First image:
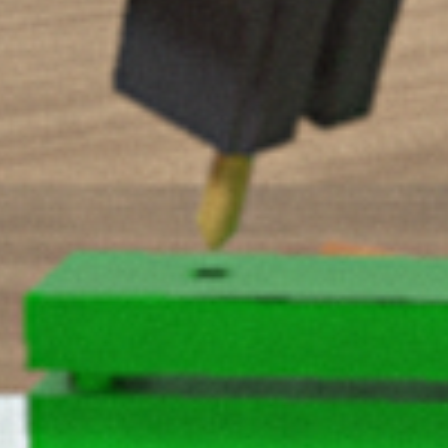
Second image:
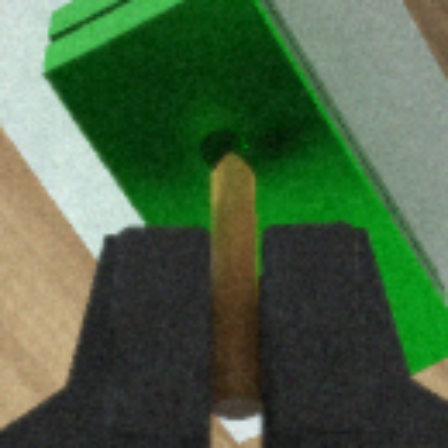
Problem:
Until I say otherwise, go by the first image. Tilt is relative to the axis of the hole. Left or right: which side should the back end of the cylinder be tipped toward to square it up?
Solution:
Left
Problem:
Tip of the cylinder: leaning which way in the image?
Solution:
Left
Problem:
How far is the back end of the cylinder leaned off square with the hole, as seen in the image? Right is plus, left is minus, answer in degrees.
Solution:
13°
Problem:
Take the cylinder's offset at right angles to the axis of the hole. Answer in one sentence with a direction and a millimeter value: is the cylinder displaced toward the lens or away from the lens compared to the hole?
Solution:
It is displaced 0.7 mm away from the lens.
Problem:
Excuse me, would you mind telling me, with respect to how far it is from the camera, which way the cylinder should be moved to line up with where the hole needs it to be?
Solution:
Nearer the camera
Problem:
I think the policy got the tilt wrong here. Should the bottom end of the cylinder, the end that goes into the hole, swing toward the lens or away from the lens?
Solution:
toward
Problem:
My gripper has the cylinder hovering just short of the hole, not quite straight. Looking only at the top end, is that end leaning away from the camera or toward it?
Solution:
Toward the camera.
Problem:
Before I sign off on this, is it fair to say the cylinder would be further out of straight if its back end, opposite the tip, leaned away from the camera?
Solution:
No
